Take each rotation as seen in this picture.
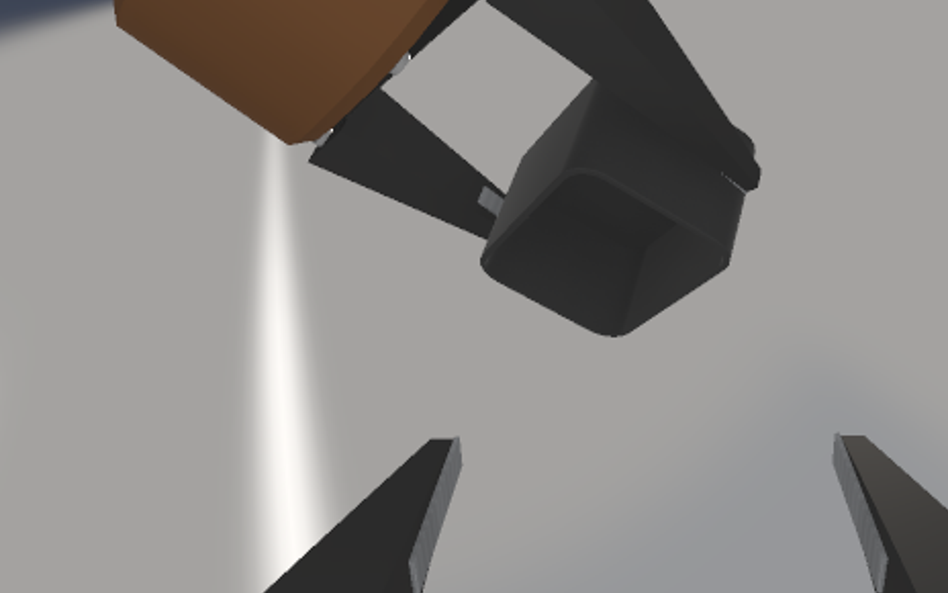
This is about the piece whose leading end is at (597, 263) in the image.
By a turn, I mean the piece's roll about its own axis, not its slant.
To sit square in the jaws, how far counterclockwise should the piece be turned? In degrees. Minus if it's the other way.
-11
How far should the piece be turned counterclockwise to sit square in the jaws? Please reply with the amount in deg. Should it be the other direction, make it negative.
-11
